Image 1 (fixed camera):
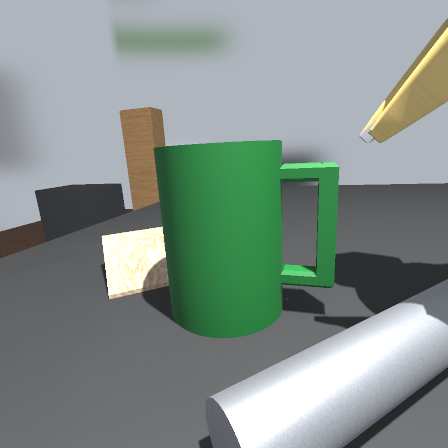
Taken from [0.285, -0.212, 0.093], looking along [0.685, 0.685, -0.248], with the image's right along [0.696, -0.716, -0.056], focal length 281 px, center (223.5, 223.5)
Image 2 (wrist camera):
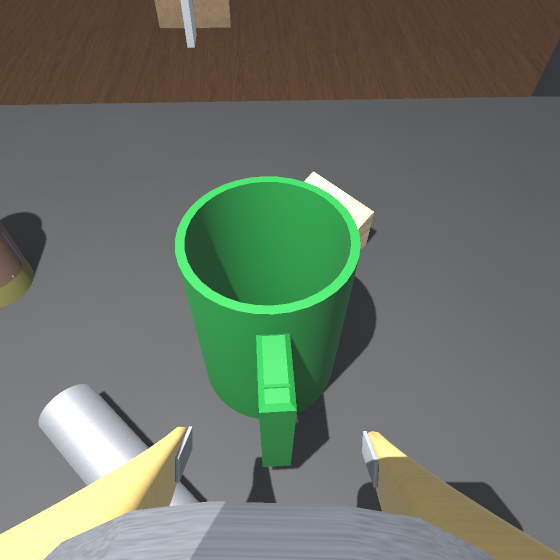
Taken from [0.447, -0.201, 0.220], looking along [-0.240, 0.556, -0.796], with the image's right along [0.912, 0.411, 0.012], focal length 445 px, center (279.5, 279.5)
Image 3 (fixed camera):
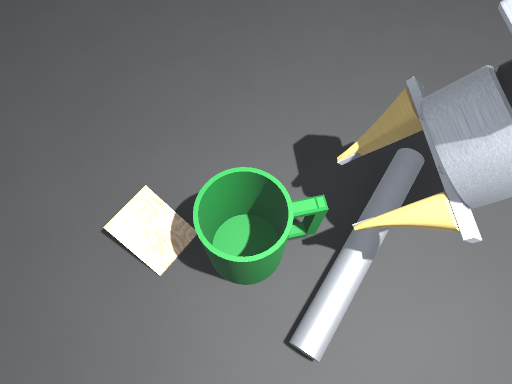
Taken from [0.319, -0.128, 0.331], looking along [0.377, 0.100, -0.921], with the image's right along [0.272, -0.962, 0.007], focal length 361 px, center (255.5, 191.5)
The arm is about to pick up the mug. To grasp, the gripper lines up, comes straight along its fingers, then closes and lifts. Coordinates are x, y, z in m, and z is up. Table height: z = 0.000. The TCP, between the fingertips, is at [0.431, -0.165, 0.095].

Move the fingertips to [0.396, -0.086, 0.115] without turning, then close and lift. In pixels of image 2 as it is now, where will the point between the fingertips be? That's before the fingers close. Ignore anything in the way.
[278, 176]

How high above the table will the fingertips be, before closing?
0.115 m

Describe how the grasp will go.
The fingers miss it, and close on air.
